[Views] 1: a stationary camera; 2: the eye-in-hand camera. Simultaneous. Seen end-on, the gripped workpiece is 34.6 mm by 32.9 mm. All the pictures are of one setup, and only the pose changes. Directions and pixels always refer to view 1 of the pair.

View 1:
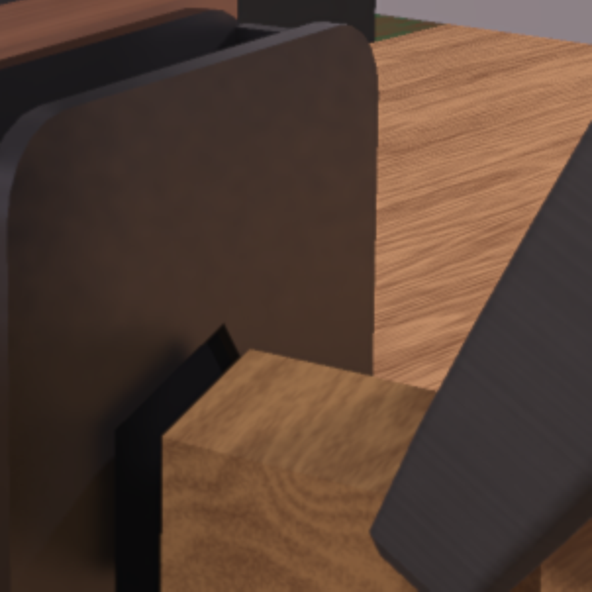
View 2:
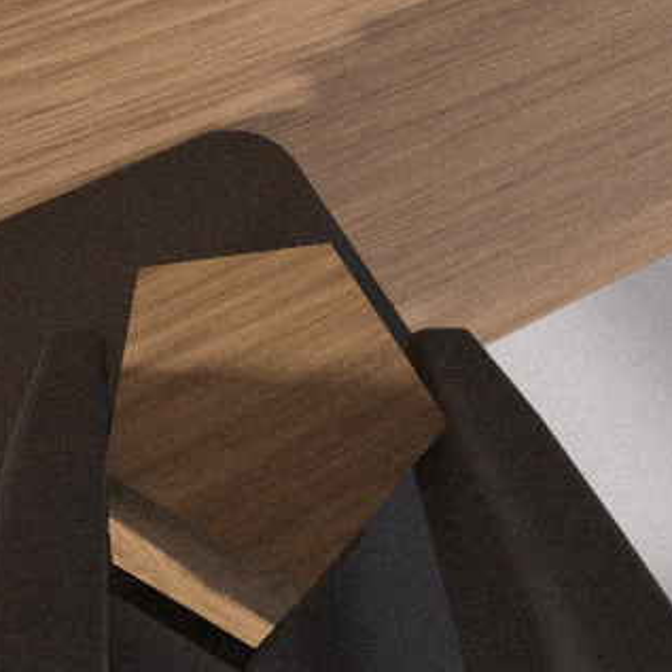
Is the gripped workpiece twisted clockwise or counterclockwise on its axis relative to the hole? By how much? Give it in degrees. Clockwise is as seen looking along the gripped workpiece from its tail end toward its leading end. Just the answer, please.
0.0 degrees

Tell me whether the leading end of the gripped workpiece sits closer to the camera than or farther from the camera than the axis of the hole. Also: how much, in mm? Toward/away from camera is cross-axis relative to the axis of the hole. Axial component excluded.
Closer, 1.3 mm

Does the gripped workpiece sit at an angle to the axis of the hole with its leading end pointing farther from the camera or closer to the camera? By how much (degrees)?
0.0 degrees

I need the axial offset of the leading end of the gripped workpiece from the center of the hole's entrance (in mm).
5.3 mm

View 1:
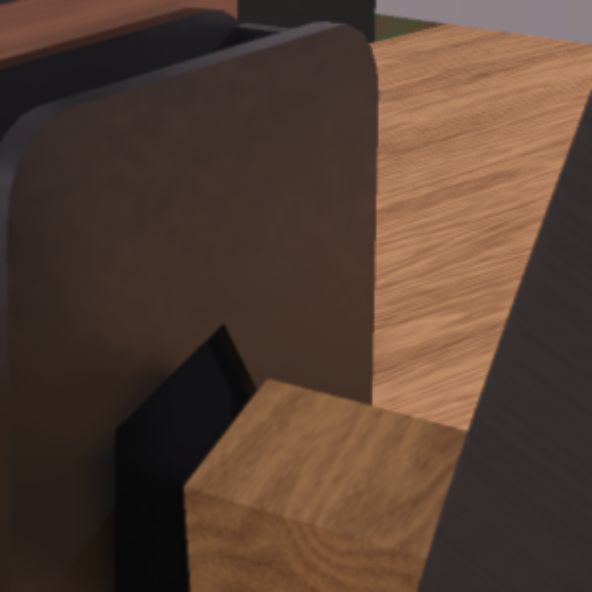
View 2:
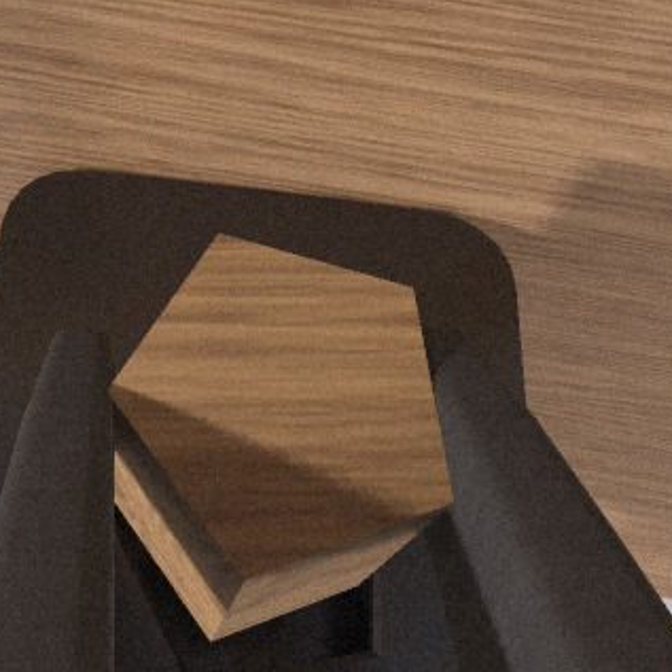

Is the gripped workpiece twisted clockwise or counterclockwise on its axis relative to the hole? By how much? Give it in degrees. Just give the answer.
Counterclockwise, 8.4 degrees

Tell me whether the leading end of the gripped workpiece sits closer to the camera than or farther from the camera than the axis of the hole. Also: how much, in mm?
Farther, 3.3 mm

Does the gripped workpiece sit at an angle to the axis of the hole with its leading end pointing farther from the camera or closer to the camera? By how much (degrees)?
Closer, 0.6 degrees

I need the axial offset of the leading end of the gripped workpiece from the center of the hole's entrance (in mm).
7.3 mm

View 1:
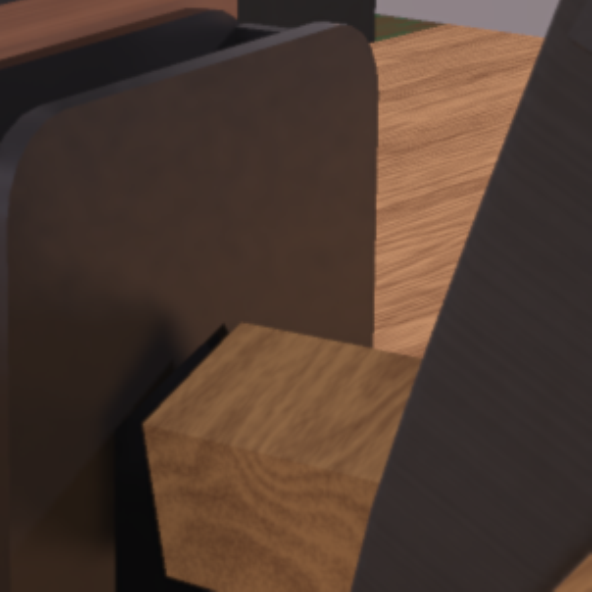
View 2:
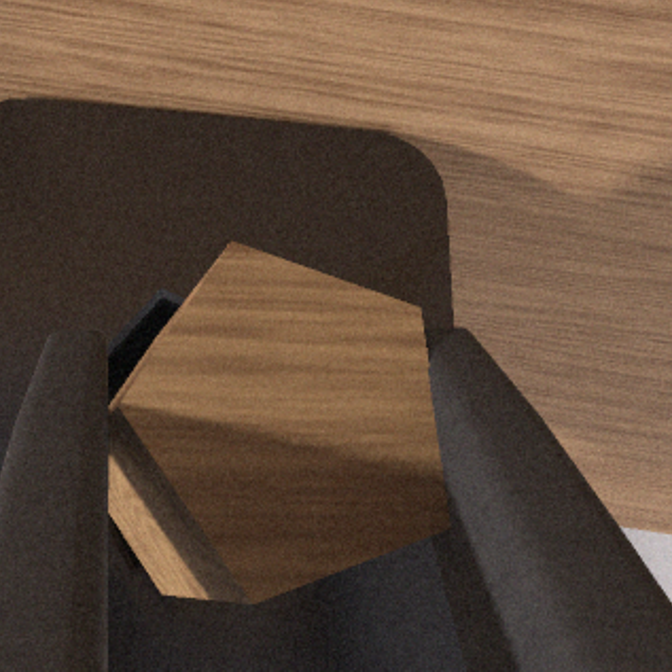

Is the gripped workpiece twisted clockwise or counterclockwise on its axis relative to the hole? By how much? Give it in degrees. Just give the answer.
Counterclockwise, 7.5 degrees

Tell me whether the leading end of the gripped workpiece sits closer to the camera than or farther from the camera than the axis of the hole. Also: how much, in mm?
Closer, 3.2 mm

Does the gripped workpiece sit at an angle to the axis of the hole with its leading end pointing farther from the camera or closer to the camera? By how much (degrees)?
Farther, 9.8 degrees

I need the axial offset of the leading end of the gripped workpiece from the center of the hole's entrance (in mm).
6.4 mm

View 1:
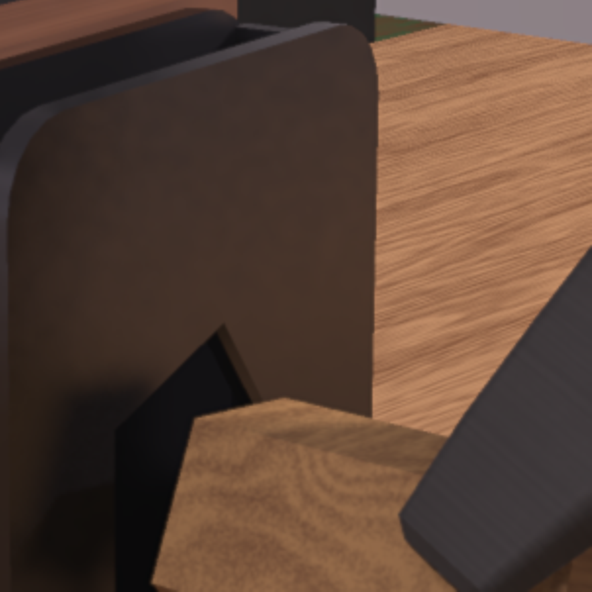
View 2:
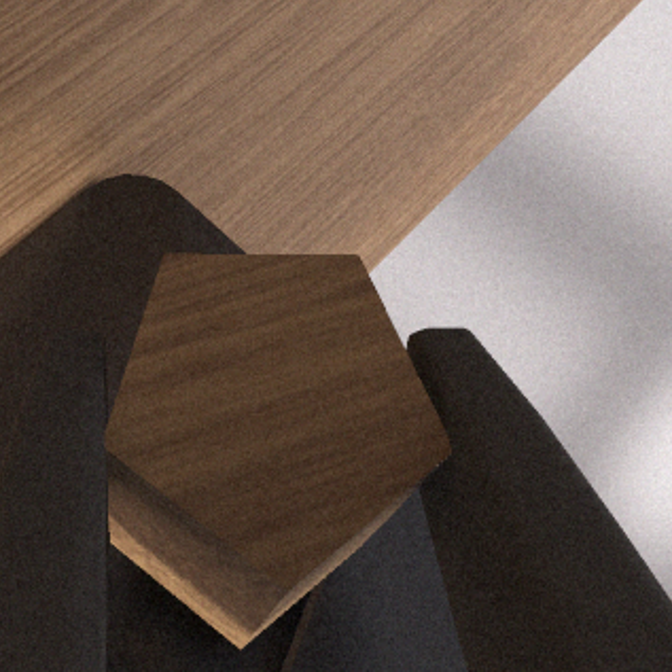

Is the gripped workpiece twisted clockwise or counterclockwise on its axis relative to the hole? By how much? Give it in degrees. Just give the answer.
Clockwise, 26.1 degrees

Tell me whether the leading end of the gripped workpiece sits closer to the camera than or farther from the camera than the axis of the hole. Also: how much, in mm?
Closer, 6.3 mm

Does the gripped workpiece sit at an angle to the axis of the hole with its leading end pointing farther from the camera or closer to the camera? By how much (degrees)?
0.0 degrees

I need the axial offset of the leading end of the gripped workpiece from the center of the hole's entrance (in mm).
10.2 mm

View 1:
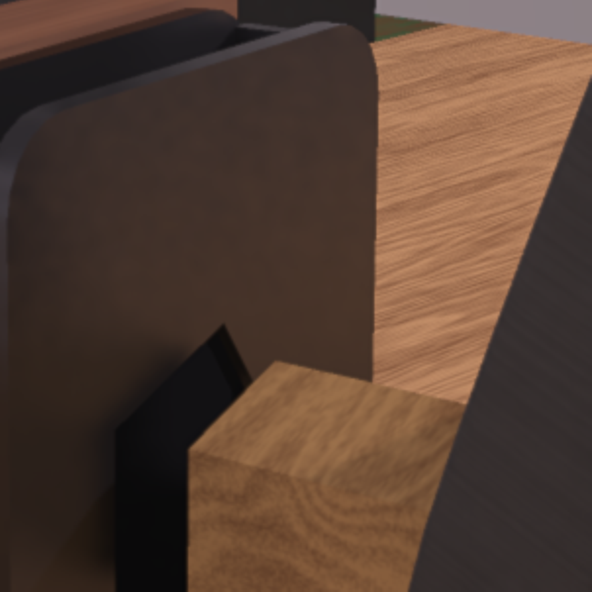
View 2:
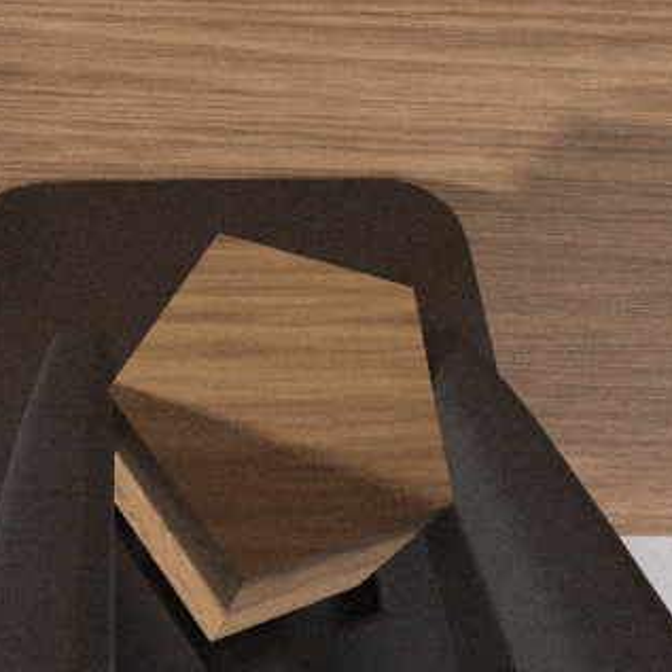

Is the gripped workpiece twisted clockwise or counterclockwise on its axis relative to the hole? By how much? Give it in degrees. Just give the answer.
0.0 degrees

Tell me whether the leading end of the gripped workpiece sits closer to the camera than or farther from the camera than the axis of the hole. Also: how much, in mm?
Farther, 2.1 mm

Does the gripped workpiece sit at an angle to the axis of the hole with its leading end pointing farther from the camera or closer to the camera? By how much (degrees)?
0.0 degrees

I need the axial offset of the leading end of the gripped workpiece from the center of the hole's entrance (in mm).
7.4 mm

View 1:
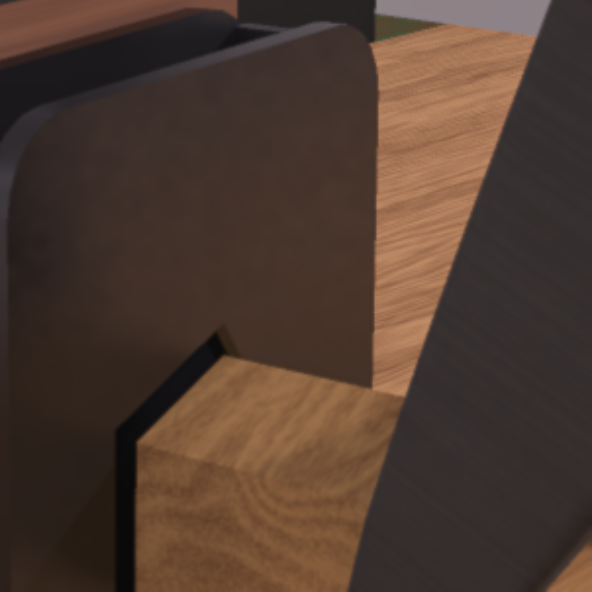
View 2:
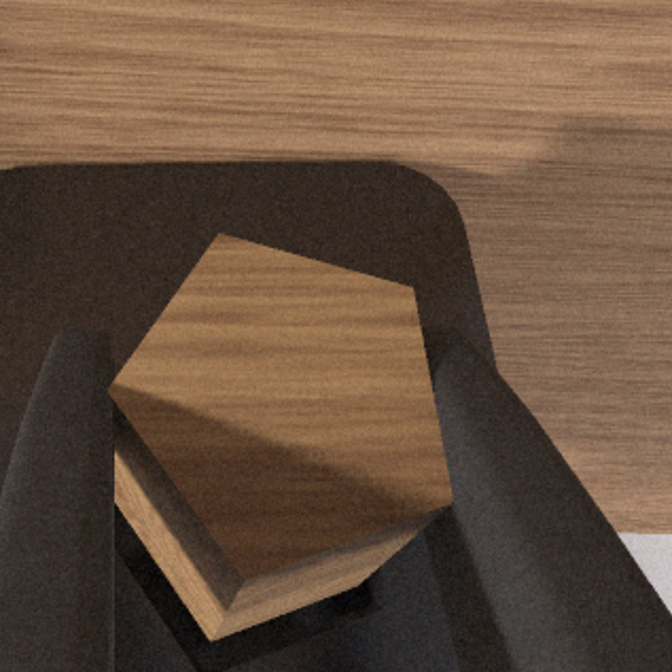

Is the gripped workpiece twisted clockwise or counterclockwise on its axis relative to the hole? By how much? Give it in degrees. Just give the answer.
0.0 degrees

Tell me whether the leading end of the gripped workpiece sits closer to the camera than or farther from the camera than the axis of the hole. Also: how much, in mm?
0.0 mm

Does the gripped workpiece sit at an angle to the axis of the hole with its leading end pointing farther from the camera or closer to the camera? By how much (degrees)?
0.0 degrees

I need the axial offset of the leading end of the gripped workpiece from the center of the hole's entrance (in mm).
0.9 mm
